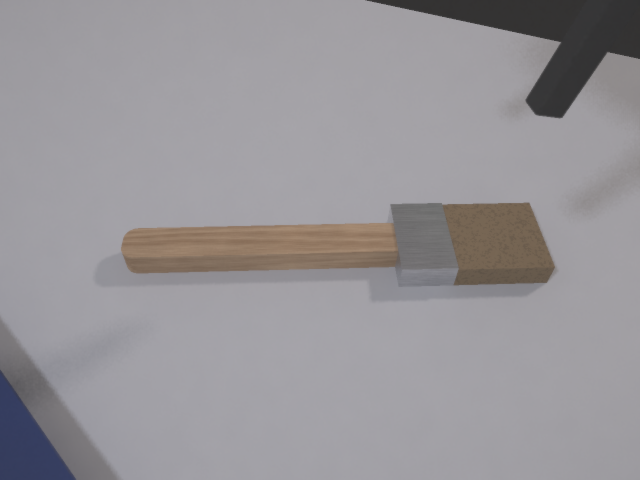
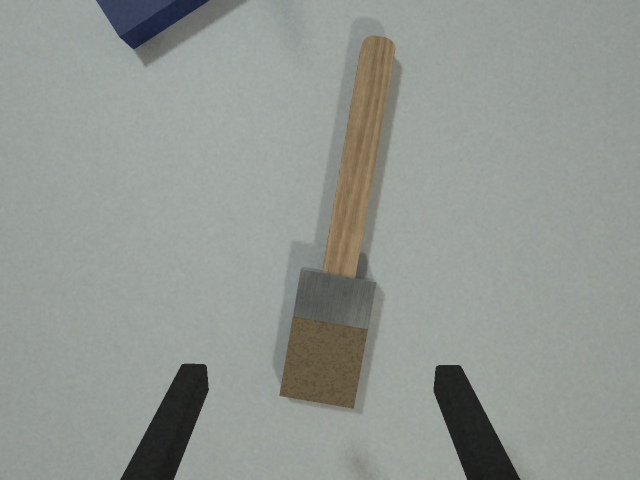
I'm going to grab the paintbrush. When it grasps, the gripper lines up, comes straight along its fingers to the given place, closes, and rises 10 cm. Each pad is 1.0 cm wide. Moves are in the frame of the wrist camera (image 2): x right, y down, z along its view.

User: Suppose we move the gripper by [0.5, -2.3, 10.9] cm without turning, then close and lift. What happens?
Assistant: It's held firmly, and lifts cleanly.

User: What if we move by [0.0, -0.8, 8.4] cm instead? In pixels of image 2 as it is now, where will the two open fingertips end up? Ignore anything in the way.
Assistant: [251, 307] and [389, 307]

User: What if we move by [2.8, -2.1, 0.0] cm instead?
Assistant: [301, 307] and [527, 308]
